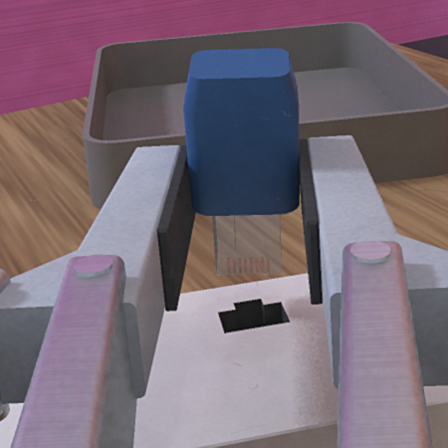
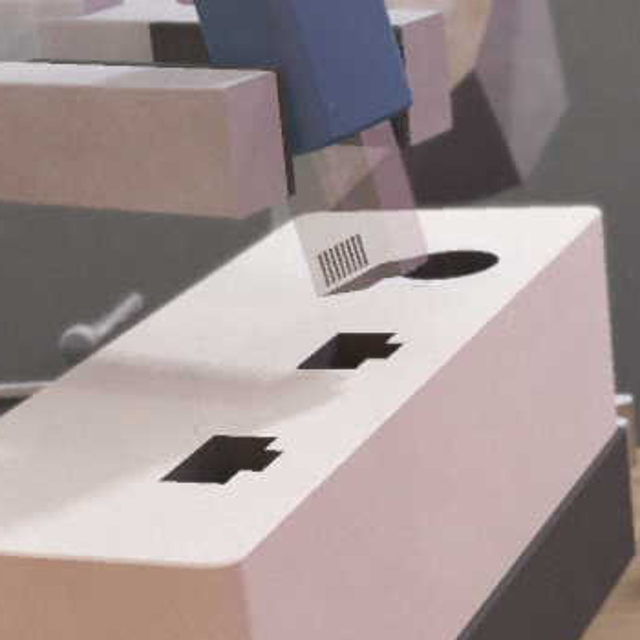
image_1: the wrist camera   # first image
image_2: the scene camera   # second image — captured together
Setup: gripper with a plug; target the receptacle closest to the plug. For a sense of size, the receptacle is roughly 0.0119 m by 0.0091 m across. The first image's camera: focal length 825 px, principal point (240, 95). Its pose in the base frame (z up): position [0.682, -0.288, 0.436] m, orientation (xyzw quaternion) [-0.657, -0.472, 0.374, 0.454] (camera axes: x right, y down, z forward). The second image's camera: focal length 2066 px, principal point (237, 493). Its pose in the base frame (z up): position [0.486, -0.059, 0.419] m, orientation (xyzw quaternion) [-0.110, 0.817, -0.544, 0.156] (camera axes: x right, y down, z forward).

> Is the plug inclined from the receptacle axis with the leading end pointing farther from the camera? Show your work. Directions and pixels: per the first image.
If it were straight, the plug would be seen about 61° from end-on
It's seen about 49° from end-on
Its upper end leans 61 - 49 = 12° closer to the camera, so its leading end points farther from the camera
Answer: Yes
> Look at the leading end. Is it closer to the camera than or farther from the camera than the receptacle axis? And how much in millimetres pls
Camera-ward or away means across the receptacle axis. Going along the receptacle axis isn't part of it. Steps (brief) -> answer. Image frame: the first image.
The first image: leading end at (249, 262), receptacle at (253, 317)
The second image: leading end at (374, 275), receptacle at (346, 350)
Let g be the gap along the axis, d the offset away from the first image's camera, and s the offset to the right in the first image
s ≈ -0.1 mm
In the first image it looks 9.5 mm out along the axis: 0.84 g + 0.54 d = 9.5
In the second image it looks 3.8 mm across the axis (right is positive): 0.82 d - 0.57 s = 3.8
Solving: g = 8.4 mm, d = 4.6 mm
Answer: Farther, 4.6 mm
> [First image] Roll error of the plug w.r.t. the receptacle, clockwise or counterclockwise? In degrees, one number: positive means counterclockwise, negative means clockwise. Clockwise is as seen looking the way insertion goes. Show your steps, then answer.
Across its leading end, its midline runs from (217, 263) to (281, 262)
Matched to the receptacle, that would run from (217, 268) to (280, 257)
So it's rolled about 13° clockwise
Answer: -13
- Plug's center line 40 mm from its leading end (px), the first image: (239, 67)
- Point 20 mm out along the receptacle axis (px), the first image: (246, 216)
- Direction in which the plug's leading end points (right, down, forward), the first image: [0.04, 0.87, 0.49]
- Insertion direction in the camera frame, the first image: [0.06, 0.95, 0.31]
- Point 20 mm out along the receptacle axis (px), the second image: (323, 165)
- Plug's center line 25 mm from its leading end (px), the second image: (302, 40)
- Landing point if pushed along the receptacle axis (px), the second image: (383, 353)
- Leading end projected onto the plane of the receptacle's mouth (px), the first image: (251, 303)
